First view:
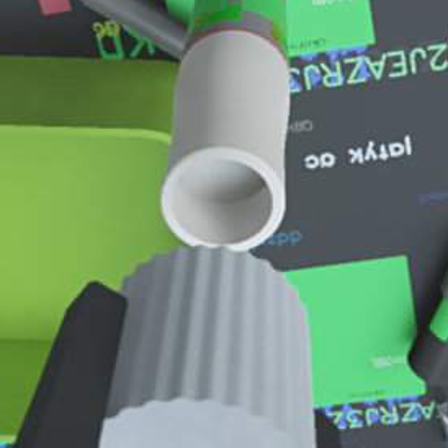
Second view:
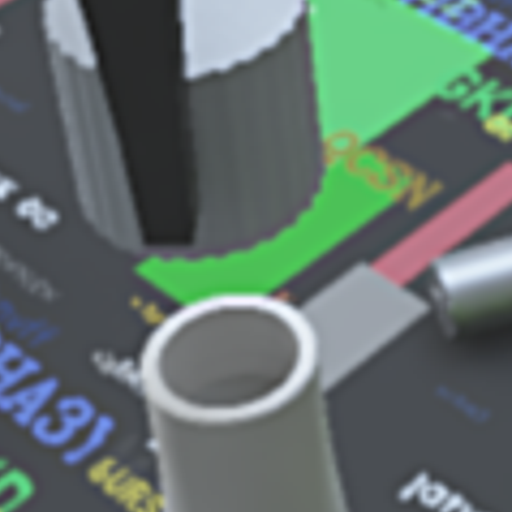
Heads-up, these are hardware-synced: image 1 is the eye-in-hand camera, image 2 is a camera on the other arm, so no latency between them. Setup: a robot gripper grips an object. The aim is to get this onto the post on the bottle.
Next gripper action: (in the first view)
It's lined up and straight, so slide it straight on.

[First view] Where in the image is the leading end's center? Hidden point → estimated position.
(207, 326)

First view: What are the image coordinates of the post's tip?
(222, 203)

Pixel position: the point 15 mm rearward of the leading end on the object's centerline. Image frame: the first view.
(200, 406)

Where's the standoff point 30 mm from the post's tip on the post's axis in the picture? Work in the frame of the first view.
(211, 315)

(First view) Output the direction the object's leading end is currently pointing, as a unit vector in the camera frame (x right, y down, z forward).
[0.03, -0.37, 0.93]

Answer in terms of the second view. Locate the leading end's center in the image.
(204, 177)

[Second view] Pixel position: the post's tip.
(229, 355)

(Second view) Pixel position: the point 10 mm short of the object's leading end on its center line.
(194, 116)

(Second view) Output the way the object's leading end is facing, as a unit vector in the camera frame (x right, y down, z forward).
[0.01, 0.80, 0.60]

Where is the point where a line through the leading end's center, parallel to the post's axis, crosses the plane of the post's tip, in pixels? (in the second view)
(232, 356)

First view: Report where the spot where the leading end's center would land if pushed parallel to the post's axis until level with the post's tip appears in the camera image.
(219, 204)
